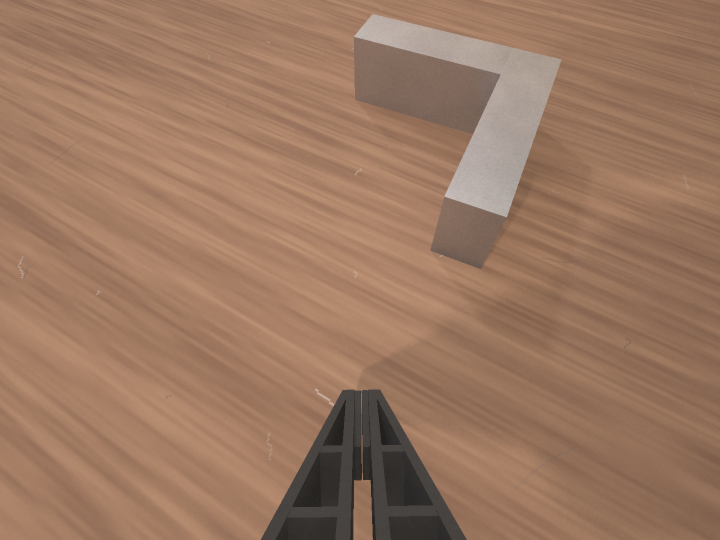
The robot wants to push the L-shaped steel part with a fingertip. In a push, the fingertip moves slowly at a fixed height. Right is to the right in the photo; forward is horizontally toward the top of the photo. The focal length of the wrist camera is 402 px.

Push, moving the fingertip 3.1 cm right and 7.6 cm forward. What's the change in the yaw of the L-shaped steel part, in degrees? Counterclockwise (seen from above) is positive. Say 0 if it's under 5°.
0

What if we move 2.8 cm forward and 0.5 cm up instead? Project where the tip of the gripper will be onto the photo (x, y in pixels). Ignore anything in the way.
(361, 301)

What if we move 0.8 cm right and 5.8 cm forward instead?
(383, 231)

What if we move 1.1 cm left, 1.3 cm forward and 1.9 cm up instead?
(317, 335)
